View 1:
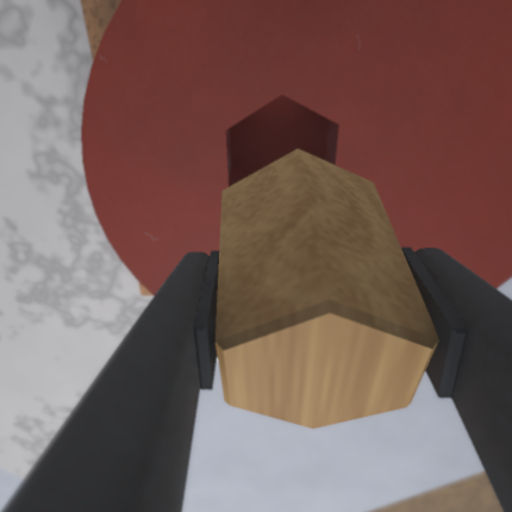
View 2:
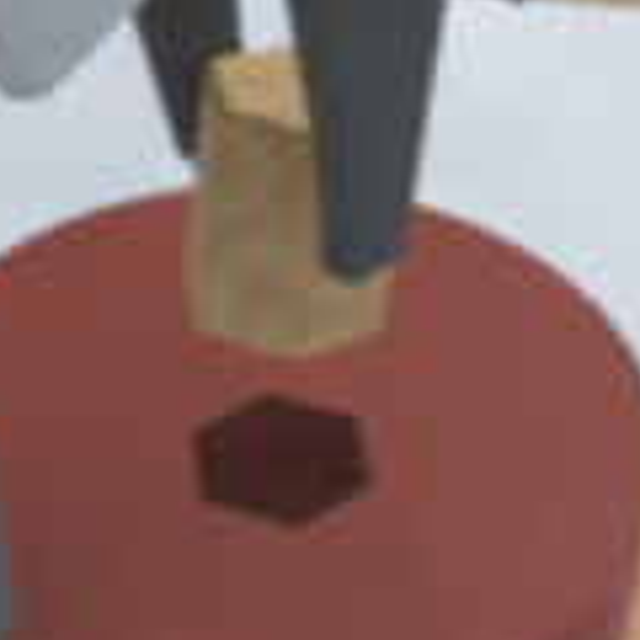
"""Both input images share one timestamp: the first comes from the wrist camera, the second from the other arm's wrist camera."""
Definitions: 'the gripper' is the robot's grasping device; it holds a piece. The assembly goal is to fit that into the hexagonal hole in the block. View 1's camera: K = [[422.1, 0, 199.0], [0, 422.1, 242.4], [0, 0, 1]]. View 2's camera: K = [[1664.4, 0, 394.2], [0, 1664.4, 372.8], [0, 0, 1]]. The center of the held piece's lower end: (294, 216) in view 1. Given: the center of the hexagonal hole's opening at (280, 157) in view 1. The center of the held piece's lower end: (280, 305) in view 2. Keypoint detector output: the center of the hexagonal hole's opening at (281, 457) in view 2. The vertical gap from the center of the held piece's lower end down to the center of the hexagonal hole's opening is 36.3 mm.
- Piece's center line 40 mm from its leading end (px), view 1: (318, 371)
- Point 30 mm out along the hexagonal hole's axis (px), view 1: (287, 204)
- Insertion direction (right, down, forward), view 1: [0.10, -0.55, 0.83]
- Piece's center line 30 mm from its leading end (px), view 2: (302, 153)
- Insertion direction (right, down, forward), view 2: [-0.06, 0.75, 0.66]
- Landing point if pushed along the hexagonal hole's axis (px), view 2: (277, 455)
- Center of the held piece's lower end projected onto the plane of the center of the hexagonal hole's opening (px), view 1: (284, 157)
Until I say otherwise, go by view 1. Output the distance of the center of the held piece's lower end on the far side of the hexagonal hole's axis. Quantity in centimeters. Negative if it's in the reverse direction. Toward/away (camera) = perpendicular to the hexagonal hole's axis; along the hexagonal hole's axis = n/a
0.0
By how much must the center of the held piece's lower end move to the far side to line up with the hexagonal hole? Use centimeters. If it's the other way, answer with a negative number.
0.0
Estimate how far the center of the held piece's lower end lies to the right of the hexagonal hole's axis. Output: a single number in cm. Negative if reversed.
0.1
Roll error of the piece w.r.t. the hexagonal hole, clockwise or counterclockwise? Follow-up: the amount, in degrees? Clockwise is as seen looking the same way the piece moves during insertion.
Counterclockwise, 1 deg
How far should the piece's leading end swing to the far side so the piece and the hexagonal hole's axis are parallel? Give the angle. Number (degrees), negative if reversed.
9
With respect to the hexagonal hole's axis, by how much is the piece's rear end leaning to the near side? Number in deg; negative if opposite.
-9
